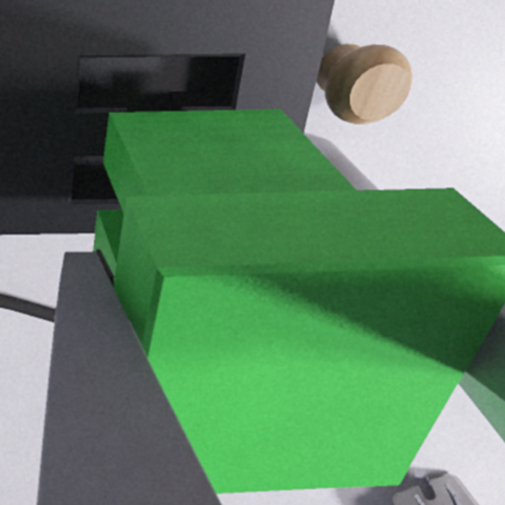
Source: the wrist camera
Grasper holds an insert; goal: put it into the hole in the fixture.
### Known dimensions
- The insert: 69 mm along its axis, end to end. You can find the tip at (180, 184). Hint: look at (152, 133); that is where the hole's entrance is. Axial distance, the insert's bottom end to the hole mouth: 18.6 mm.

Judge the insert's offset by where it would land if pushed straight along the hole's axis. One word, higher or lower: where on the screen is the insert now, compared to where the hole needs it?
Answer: lower

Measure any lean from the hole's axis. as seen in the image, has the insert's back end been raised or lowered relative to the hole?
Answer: it's been lowered.

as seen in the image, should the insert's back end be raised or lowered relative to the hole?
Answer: it should be raised.

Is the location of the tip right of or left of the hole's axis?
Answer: right

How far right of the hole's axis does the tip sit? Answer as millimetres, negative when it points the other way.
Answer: 4

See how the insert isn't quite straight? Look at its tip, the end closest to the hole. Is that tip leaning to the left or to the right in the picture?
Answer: Left

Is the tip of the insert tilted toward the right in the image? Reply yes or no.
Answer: no

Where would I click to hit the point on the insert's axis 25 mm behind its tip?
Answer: (213, 243)

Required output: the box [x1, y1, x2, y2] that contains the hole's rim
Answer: [72, 57, 238, 201]

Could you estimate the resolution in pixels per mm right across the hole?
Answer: 3.6

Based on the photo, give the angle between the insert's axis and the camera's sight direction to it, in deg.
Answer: 38

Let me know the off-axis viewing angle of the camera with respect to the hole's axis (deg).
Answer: 27

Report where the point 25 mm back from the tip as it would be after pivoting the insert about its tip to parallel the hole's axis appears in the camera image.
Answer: (211, 234)

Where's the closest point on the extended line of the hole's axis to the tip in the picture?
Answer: (170, 161)

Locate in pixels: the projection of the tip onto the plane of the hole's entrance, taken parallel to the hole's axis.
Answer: (162, 155)

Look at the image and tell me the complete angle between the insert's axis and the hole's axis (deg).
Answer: 6
